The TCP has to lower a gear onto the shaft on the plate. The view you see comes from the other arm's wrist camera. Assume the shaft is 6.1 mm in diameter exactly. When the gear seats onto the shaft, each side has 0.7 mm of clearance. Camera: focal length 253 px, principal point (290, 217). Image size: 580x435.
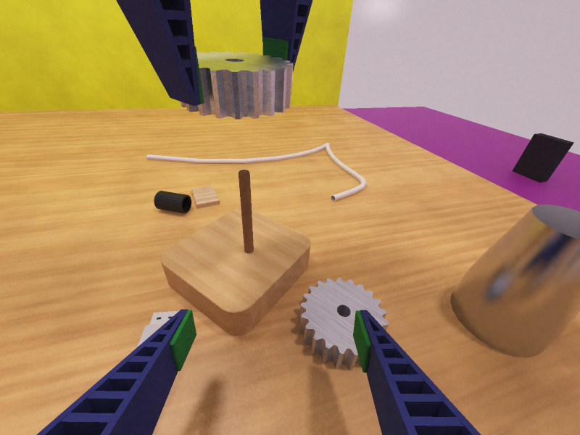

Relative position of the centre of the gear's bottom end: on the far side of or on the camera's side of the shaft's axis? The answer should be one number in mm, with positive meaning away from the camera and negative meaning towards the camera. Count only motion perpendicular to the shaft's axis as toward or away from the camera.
-2
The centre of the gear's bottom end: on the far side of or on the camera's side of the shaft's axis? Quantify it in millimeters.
Camera's side, 2 mm
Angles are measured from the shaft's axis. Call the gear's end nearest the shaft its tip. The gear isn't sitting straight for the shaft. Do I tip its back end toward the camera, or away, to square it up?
Away
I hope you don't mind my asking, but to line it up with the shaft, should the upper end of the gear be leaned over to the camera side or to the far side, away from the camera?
Far side
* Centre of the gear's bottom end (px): (237, 101)
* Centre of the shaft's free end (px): (244, 171)
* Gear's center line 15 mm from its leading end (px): (234, 62)
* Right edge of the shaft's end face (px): (249, 171)
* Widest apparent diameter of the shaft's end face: 10 px
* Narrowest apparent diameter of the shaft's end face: 4 px
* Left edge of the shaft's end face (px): (238, 171)
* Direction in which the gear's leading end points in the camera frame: [-0.06, 0.77, 0.63]
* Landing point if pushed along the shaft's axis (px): (242, 173)
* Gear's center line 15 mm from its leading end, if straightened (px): (234, 61)
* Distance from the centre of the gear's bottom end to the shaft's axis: 2 mm
